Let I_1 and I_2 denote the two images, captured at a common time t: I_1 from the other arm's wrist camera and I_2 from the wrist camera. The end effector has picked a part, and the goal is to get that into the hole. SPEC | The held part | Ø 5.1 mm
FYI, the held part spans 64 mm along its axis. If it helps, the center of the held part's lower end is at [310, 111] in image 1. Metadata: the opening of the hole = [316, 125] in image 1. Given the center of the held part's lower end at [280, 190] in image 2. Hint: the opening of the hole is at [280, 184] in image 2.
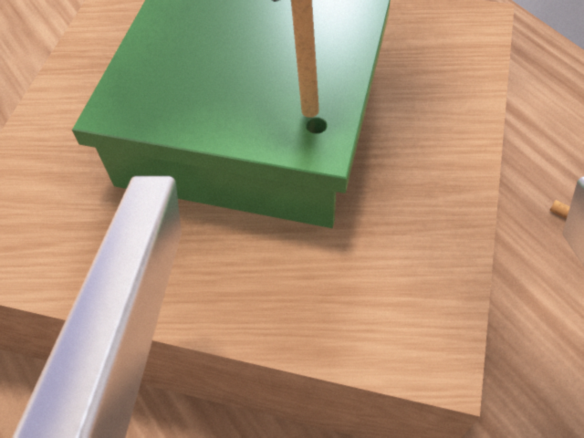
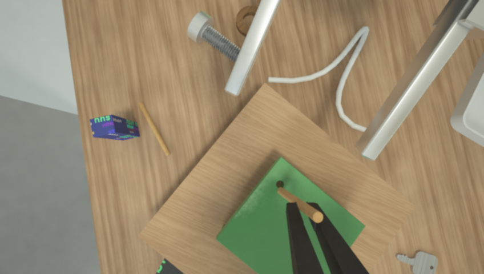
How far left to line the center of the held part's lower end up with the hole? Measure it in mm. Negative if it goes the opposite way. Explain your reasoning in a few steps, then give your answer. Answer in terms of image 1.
Leading end at [310, 111], hole at [316, 125]
Gap along the axis ≈ 1.7 mm
Pushed straight in, it lands at [310, 115]
Its miss has a component of 6.1 px left
Scale that way ≈ 3.44 px/mm
Offset = 6.1 / 3.44 = 1.8 mm
Answer: -1.8
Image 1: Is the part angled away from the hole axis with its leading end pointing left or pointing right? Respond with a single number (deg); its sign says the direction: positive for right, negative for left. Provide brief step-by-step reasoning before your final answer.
Leading end at [310, 111]
30 mm back along its center line: [303, 28]
If it were straight, that would be at [309, 29]
The difference has a component of 5.9 px left
At about 4.02 px/mm, that's 5.9 / 4.02 = 1.5 mm
Its rear end leans asin(1.5 / 30) = 3° that way, so its leading end points right
Answer: 3
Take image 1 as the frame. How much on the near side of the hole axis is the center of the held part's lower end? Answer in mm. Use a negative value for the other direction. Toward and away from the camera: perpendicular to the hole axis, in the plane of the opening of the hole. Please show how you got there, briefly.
Image 1: leading end at [310, 111], hole at [316, 125]
Image 2: leading end at [280, 190], hole at [280, 184]
Let g be the gap along the axis, d the offset away from image 1's camera, and s the offset to the right in image 1
s ≈ -1.8 mm
In image 1 it looks 4.0 mm out along the axis: 0.66 g + 0.76 d + 0.01 s = 4.0
In image 2 it looks 3.6 mm across the axis (down is positive): 1.0 d + 0.08 s = 3.6
Solving: g = 1.8 mm, d = 3.7 mm
Answer: -3.7
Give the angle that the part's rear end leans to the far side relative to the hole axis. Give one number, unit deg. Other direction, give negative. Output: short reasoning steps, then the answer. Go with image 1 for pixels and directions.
If it were straight, the part would be seen about 42° from end-on
It's seen about 43° from end-on
Its rear end leans 43 - 42 = 1° to the far side, so its leading end points to the near side
Answer: 1
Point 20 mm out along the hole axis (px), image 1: [316, 74]
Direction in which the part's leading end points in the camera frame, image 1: [0.08, 0.54, 0.84]
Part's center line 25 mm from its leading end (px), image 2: [291, 198]
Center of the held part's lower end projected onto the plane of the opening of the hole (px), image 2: [280, 190]
